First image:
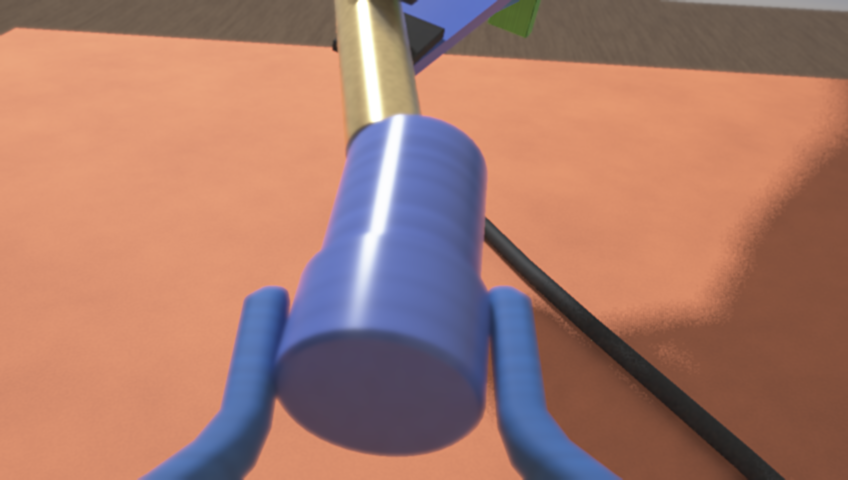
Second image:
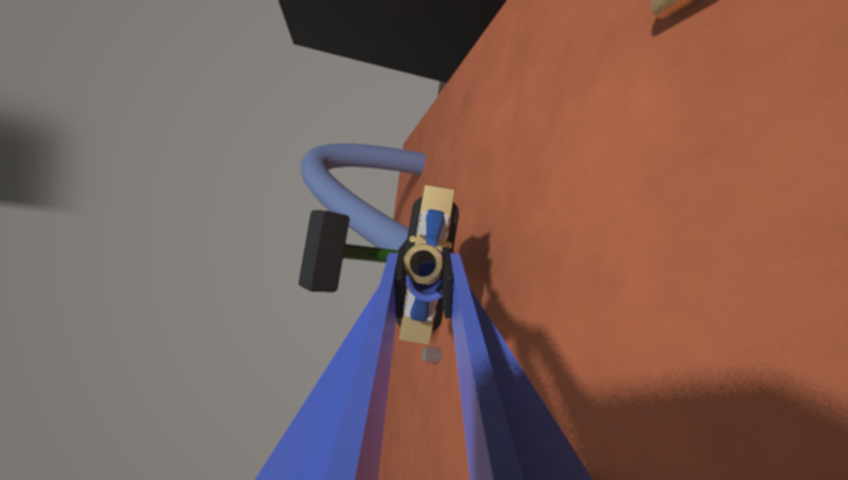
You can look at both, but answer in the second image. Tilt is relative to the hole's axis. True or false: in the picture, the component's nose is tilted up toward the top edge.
False

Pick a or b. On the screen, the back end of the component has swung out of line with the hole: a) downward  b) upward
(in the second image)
b

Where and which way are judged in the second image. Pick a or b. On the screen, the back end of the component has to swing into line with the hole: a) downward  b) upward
a

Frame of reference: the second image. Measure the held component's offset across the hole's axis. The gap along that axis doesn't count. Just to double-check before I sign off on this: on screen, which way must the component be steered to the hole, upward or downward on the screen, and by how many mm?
Downward, 5.1 mm

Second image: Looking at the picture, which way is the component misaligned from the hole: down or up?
Up
